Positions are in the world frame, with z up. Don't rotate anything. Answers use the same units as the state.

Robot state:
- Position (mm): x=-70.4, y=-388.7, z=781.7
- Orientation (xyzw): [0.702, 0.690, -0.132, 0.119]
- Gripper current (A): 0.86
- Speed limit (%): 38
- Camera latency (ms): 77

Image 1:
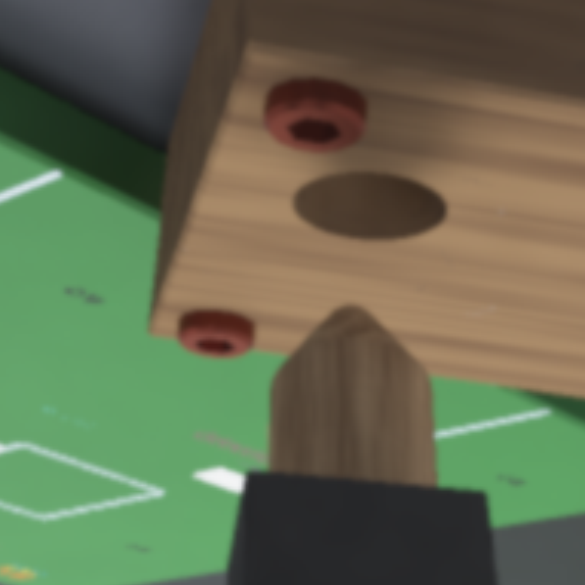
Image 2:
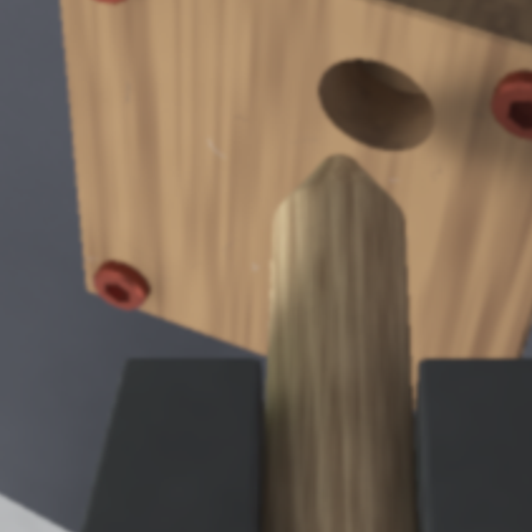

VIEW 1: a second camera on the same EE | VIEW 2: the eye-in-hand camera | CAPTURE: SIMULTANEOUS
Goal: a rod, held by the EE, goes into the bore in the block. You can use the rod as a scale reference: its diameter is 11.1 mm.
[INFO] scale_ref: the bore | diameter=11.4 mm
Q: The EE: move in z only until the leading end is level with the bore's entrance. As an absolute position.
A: x=-70.4, y=-388.7, z=772.8

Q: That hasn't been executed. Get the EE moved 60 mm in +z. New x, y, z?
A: x=-70.4, y=-388.7, z=841.7
